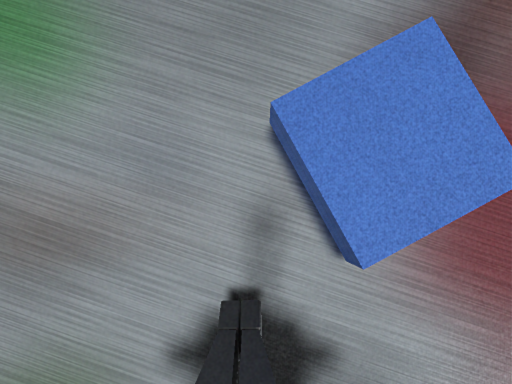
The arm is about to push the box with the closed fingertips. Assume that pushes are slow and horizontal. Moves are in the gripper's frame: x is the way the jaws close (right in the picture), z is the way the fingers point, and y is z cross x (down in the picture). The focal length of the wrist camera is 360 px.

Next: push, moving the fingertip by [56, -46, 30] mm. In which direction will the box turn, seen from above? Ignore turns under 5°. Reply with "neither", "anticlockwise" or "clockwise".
anticlockwise
